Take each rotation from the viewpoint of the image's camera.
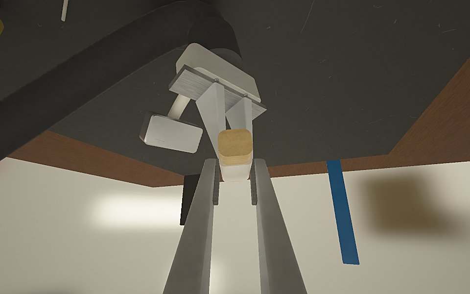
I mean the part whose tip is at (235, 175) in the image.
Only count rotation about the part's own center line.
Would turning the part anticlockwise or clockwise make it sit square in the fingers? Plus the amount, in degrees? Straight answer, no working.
Clockwise, 5 deg
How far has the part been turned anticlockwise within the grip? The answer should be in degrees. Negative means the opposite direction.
5
